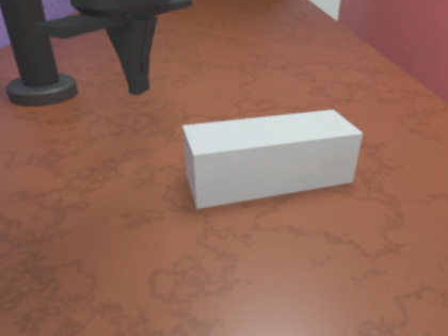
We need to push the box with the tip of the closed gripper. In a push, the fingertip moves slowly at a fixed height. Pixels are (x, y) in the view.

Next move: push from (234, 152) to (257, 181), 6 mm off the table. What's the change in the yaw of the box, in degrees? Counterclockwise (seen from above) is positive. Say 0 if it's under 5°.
32
